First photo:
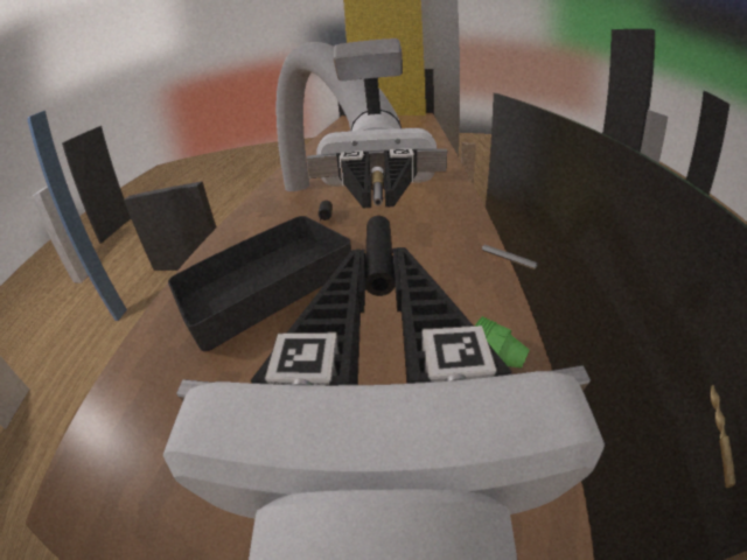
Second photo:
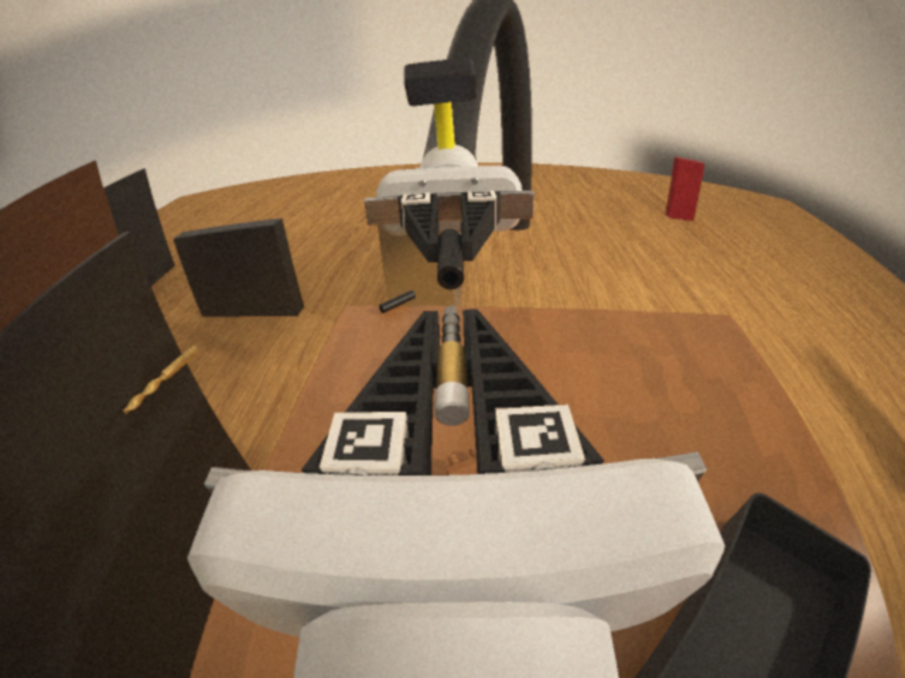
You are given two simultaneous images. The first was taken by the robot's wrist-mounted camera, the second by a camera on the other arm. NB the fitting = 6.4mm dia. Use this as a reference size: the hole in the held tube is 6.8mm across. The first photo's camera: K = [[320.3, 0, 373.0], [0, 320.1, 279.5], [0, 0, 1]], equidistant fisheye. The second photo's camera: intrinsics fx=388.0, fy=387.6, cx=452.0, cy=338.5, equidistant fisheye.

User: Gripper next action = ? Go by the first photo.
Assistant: It's lined up and straight, so push it straight on.
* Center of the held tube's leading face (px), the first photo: (378, 225)
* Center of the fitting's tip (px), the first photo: (378, 202)
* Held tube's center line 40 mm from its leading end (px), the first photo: (379, 273)
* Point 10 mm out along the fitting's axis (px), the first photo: (378, 209)
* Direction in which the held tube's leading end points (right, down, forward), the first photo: [0.00, -0.62, 0.78]
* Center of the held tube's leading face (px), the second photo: (450, 278)
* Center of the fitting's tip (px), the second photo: (450, 311)
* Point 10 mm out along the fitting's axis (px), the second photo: (450, 298)
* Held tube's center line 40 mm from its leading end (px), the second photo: (449, 243)
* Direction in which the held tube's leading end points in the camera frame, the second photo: [0.01, 0.58, -0.81]
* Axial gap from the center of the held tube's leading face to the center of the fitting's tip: 27.9 mm
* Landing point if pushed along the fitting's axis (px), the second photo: (450, 311)
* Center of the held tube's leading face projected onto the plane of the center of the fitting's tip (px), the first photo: (378, 202)
